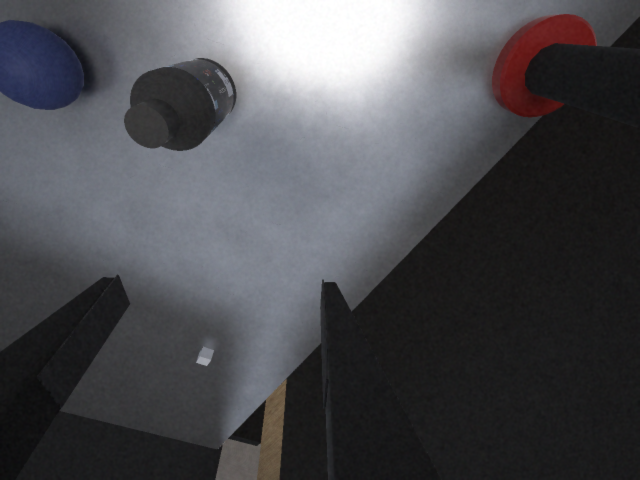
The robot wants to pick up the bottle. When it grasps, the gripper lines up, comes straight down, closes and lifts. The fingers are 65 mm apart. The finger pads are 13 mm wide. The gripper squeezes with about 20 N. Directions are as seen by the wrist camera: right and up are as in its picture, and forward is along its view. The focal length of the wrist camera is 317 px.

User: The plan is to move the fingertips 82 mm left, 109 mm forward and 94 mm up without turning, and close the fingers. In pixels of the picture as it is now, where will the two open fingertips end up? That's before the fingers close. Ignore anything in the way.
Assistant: (103, 125) and (201, 129)

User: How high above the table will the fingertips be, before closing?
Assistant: 142 mm

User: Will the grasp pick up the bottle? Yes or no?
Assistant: Yes

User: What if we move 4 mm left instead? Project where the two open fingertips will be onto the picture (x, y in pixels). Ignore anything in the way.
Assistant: (114, 289) and (310, 293)

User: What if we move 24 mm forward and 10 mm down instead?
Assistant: (161, 303) and (320, 306)

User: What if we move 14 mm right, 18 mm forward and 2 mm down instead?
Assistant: (189, 286) and (355, 289)

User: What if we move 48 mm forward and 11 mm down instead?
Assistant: (186, 297) and (320, 299)

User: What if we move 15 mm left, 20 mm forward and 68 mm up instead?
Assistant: (118, 110) and (283, 117)

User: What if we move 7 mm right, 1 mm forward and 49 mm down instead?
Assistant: (148, 436) and (341, 436)

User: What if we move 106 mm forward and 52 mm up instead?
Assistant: (223, 187) and (321, 190)
